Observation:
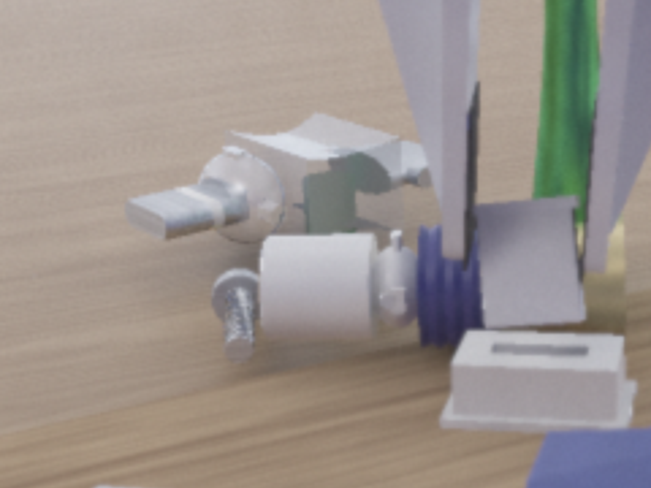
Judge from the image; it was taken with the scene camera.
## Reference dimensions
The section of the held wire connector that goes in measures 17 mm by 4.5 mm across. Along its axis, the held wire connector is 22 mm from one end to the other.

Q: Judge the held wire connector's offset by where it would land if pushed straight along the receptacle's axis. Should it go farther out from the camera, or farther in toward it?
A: Farther out from the camera, 9.8 mm.
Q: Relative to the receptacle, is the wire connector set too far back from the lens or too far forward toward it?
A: Too far forward toward the lens, 9.8 mm.
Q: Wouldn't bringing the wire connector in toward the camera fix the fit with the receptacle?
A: No
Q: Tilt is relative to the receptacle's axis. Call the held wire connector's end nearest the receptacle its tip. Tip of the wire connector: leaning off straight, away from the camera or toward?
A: Toward
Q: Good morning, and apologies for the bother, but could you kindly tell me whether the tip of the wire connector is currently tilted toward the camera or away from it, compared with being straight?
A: Toward
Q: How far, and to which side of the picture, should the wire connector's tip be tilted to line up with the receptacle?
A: 4° to the left
